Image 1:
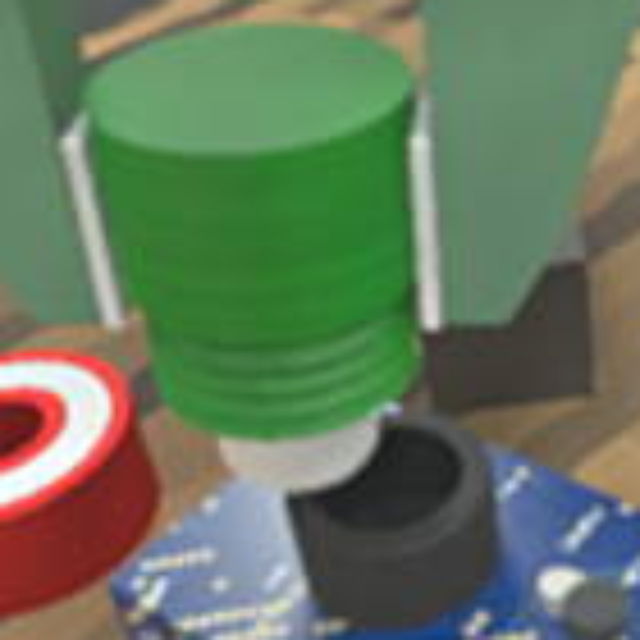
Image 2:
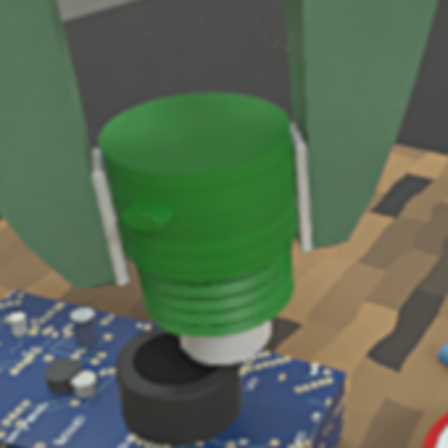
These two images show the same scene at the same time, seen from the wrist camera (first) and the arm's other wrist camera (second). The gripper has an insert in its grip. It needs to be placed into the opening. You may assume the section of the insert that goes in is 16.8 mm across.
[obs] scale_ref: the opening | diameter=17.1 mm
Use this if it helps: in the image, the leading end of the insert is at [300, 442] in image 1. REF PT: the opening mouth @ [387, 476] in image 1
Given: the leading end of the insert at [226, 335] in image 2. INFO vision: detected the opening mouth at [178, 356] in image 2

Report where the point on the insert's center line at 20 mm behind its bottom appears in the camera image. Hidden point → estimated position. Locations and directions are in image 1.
[279, 289]

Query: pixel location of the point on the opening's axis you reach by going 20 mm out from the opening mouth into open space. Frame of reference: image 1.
[358, 332]

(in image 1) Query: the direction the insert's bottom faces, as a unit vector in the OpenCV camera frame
[0.00, 0.83, 0.56]

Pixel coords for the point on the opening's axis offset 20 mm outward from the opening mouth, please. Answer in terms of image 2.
[170, 268]

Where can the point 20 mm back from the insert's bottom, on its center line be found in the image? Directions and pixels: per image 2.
[214, 248]

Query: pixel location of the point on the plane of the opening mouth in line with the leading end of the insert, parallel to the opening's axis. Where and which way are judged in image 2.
[227, 353]

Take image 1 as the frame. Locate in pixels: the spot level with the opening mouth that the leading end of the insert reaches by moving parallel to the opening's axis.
[308, 472]

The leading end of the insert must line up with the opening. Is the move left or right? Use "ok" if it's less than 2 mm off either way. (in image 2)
left

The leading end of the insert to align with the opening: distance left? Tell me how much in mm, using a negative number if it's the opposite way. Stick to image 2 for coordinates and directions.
+9.2

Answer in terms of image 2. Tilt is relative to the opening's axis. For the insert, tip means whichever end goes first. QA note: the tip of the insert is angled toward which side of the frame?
Right

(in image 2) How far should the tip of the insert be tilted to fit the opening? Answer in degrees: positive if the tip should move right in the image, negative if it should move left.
-4°
